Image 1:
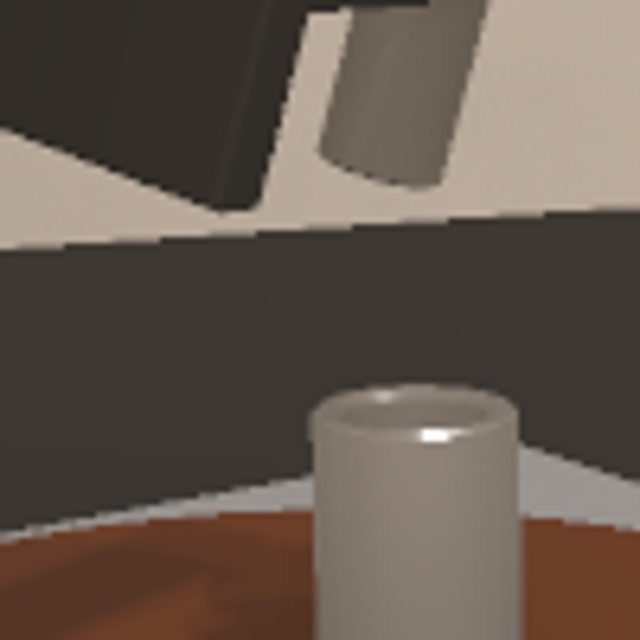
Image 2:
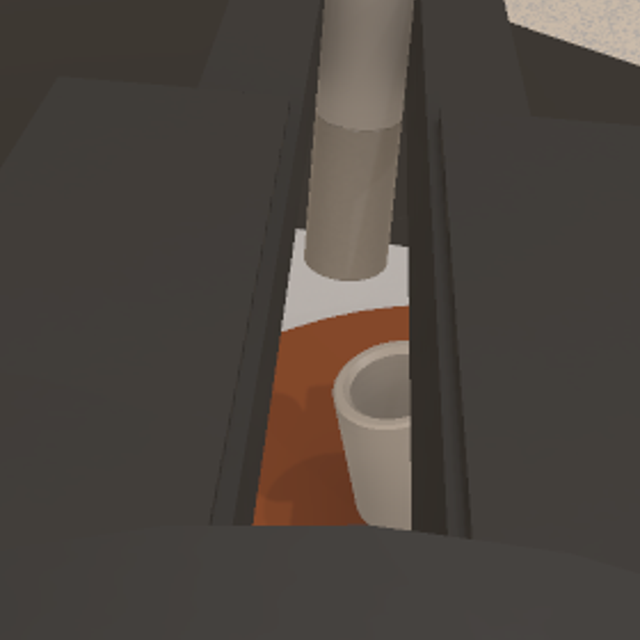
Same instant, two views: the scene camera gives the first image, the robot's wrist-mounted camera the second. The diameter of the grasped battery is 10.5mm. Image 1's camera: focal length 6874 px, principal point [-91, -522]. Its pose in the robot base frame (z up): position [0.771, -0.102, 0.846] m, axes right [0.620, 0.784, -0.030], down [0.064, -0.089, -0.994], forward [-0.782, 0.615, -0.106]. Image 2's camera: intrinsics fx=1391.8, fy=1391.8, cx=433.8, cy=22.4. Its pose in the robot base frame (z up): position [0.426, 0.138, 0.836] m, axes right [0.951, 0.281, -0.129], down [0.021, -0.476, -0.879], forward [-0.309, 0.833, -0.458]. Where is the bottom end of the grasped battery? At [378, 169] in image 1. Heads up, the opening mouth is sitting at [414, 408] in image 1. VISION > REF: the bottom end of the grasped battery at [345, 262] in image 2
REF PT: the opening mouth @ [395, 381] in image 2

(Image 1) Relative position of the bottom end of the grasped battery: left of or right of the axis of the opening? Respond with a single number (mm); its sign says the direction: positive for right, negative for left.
-2.5
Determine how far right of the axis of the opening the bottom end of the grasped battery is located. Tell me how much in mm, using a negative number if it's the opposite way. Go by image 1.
-2.5
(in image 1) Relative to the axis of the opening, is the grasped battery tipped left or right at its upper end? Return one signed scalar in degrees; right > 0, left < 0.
16
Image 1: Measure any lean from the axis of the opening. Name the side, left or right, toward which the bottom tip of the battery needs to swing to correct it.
right
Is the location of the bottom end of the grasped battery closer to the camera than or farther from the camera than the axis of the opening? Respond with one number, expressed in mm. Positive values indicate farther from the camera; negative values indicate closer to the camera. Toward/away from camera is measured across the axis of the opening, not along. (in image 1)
2.9
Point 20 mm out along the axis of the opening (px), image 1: [408, 165]
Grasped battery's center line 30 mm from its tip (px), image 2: [365, 39]
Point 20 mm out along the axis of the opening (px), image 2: [372, 259]
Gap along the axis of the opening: 19.1 mm
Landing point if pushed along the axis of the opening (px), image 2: [368, 377]
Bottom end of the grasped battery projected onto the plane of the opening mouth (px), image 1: [383, 400]
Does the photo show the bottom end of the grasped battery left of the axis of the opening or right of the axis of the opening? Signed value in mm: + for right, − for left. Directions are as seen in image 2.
-3.4
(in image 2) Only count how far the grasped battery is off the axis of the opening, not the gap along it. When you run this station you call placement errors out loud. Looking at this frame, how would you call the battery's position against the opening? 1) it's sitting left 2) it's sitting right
1
